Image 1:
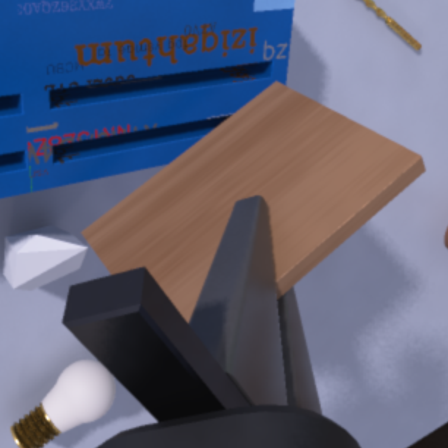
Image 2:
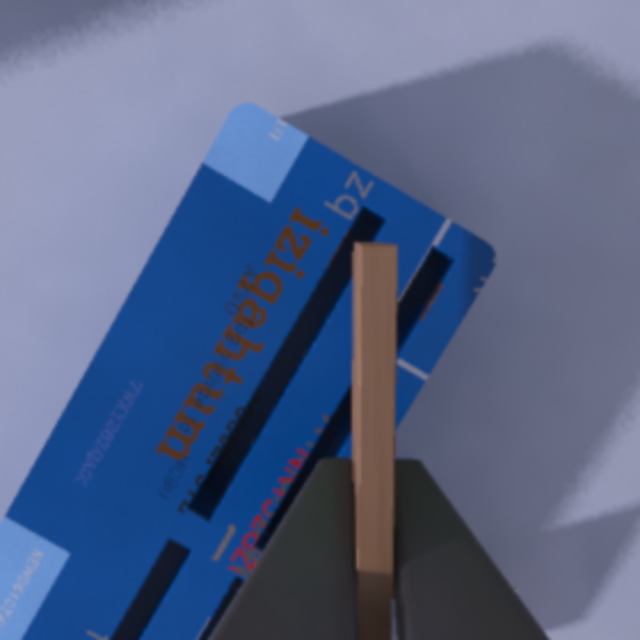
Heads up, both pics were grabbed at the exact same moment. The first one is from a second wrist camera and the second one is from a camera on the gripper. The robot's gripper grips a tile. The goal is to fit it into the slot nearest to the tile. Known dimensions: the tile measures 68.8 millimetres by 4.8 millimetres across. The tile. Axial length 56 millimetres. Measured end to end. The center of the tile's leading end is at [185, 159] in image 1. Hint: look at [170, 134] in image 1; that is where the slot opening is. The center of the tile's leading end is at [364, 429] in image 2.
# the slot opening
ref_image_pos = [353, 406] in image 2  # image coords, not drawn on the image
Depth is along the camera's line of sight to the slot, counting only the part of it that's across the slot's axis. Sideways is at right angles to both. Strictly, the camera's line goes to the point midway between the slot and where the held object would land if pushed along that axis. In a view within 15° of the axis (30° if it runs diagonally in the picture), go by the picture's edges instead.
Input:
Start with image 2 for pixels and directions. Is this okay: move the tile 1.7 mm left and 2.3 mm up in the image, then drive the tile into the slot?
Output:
Not yet. Twist the tile 30.0° clockwise, as seen from its tail end. Then make that move, and slide it straight in.
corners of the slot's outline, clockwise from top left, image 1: [53, 146], [268, 109], [267, 124], [54, 163]
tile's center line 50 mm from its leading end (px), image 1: [292, 248]
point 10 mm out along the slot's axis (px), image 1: [186, 147]
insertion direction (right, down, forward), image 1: [-0.51, -0.39, 0.77]
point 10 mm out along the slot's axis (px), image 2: [355, 414]
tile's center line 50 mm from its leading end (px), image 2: [374, 497]
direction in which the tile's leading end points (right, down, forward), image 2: [0.03, -0.13, 0.99]
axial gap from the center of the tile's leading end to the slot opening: 12.0 mm
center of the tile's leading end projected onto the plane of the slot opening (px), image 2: [362, 417]
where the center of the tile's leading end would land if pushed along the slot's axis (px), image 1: [166, 143]
